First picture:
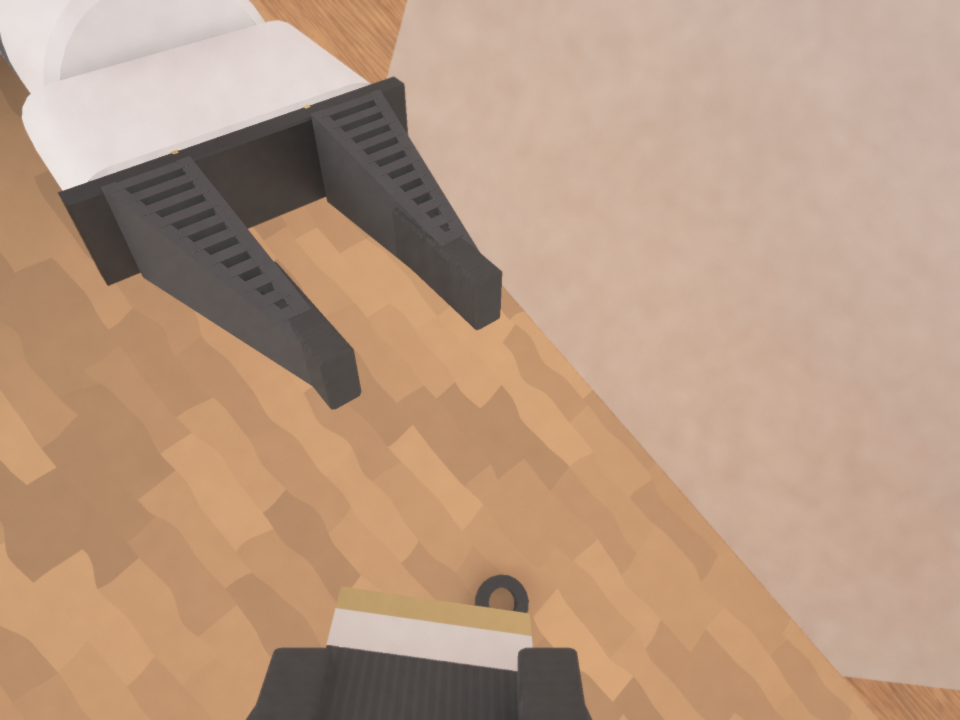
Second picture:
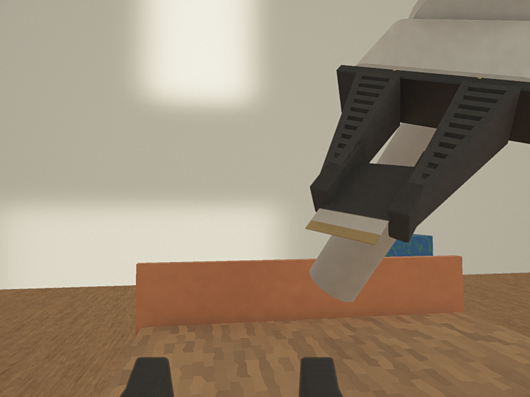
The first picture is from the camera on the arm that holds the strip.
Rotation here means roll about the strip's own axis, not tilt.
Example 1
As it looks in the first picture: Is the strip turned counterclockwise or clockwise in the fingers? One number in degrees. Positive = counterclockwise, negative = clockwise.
-11
